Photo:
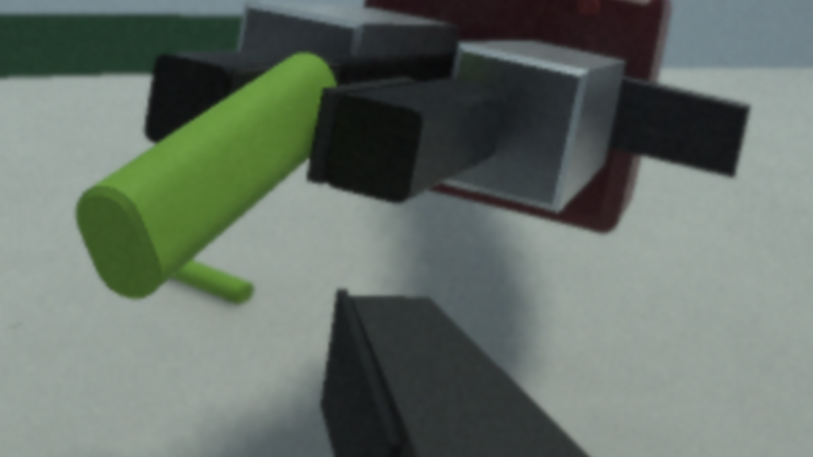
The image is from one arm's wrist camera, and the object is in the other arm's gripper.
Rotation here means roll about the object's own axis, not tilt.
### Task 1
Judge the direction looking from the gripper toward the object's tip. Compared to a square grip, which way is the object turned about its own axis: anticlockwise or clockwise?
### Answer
Clockwise

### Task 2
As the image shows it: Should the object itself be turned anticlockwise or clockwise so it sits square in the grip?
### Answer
Clockwise
